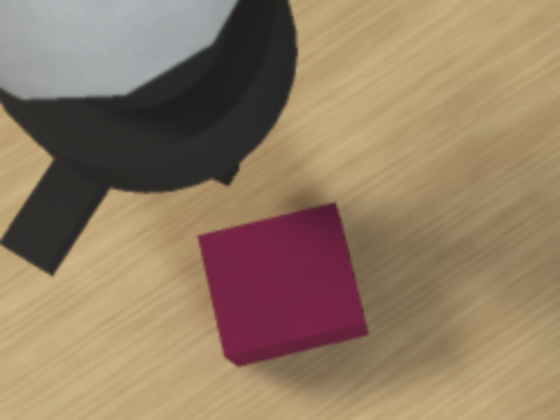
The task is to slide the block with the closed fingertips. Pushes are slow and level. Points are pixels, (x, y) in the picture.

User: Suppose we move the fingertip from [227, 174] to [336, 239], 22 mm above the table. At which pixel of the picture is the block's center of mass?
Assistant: [285, 286]

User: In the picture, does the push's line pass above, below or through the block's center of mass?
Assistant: Above it

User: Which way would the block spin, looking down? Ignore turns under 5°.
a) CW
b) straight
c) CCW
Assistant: a
